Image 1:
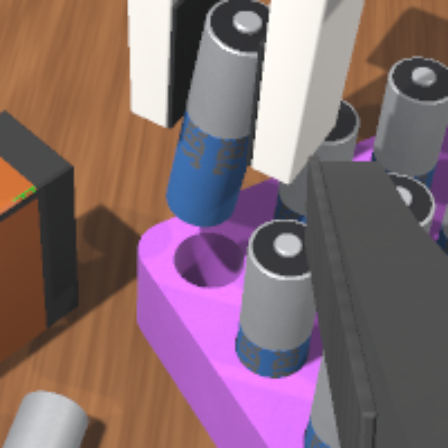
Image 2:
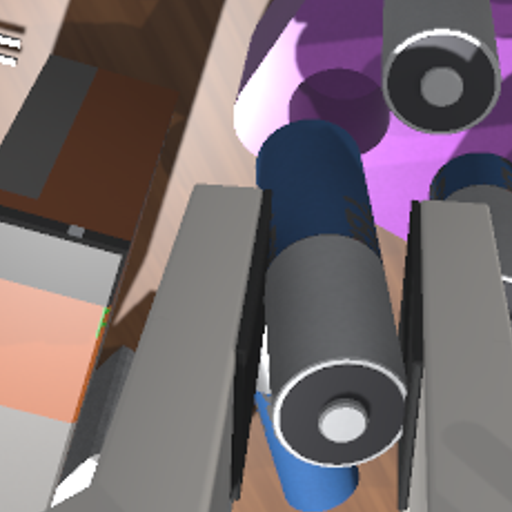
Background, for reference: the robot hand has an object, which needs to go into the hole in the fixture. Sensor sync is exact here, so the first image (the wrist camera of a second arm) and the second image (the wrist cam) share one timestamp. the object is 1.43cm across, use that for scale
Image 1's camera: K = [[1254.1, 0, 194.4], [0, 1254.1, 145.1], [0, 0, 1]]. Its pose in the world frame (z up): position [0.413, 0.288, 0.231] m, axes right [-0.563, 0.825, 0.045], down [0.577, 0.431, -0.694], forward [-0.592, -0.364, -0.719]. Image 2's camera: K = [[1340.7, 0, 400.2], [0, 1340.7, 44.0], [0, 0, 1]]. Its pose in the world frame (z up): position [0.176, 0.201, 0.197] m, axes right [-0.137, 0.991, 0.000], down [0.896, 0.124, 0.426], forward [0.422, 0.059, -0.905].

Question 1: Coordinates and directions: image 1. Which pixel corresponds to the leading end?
(200, 199)

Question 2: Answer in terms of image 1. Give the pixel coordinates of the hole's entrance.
(209, 259)

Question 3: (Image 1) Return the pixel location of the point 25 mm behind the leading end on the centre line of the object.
(222, 119)

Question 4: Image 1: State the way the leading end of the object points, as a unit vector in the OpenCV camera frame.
[-0.16, 0.64, 0.76]

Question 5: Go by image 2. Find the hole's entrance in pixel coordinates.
(339, 114)

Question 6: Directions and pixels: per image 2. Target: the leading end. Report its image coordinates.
(308, 164)

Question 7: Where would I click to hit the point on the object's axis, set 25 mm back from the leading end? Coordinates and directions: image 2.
(323, 272)

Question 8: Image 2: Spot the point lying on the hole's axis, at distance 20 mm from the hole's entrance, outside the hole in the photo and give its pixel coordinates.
(333, 185)

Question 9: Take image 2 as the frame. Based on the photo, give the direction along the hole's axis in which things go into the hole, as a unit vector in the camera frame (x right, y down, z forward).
[0.00, -0.43, 0.90]

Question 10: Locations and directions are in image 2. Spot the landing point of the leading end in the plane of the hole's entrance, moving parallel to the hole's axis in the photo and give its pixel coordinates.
(315, 107)

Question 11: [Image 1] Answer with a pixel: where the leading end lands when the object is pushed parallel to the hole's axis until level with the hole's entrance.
(197, 250)

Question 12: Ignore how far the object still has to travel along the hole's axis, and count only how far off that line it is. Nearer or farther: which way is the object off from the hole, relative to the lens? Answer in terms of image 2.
Nearer

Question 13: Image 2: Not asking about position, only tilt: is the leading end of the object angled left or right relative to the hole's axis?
Left

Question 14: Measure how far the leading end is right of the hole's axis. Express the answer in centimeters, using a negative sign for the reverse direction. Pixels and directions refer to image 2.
-0.36

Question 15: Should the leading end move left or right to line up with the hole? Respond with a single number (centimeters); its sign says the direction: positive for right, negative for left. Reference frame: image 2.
0.36
